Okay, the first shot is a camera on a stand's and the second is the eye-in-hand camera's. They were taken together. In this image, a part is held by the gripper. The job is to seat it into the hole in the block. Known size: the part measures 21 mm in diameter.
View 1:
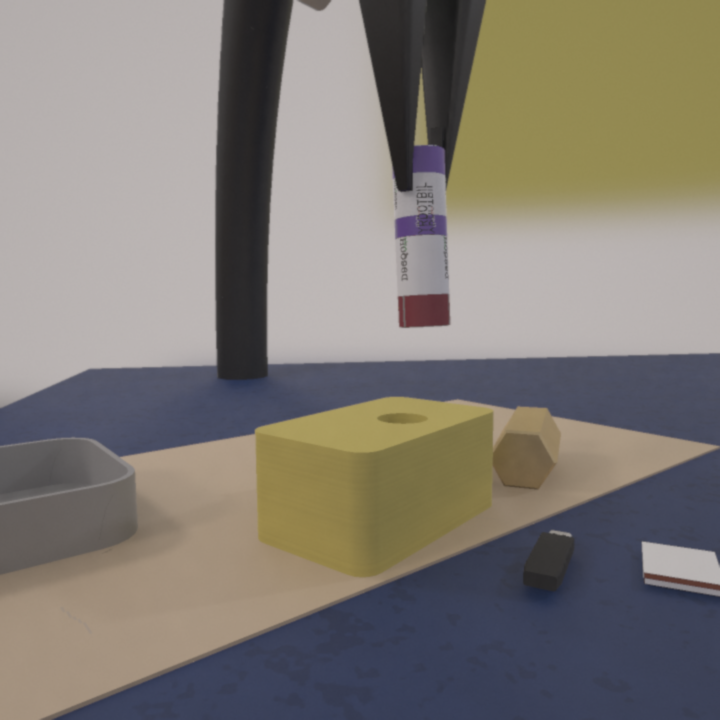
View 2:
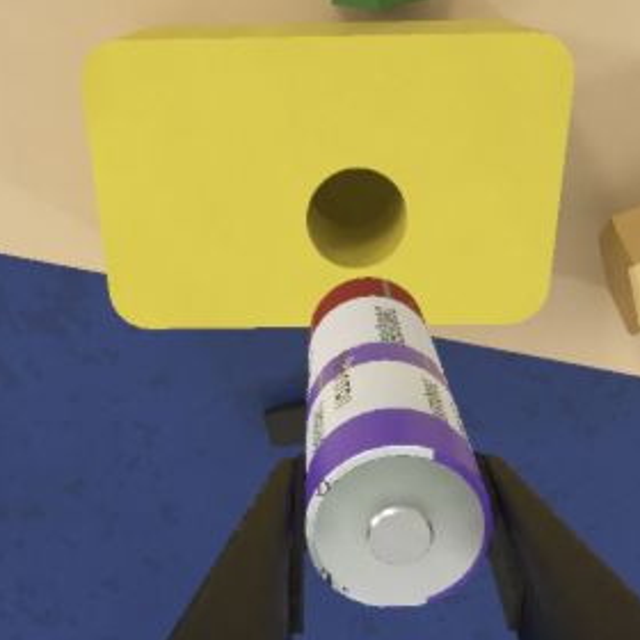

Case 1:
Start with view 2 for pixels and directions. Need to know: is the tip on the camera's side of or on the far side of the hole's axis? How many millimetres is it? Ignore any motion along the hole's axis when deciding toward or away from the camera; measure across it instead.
11 mm to the far side

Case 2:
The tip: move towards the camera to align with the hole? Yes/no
yes

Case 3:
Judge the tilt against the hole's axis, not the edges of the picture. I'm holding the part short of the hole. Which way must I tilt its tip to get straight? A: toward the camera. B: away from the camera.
A

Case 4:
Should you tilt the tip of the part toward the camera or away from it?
toward

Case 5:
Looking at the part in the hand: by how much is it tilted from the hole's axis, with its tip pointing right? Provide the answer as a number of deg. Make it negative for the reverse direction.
-0.7

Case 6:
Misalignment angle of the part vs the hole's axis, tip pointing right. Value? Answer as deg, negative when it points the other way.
-0.7
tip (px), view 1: x=424, y=326
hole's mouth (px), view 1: x=402, y=418
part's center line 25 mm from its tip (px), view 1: x=422, y=264
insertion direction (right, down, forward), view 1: [0.01, 0.99, 0.11]
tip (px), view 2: x=367, y=333
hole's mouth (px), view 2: x=356, y=219
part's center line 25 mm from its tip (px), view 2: x=375, y=383
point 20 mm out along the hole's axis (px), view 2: x=360, y=246
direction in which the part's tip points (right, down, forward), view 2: [0.01, -0.44, 0.90]
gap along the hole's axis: 39 mm
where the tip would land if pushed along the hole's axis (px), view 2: x=359, y=267
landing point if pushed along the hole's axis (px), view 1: x=424, y=421

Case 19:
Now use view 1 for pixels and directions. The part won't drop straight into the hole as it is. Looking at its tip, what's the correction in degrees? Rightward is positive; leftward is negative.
-2.5°

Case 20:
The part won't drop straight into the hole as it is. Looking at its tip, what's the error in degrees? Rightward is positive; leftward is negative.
+2.5°

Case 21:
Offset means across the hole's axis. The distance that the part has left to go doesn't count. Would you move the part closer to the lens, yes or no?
No

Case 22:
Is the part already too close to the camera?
Yes
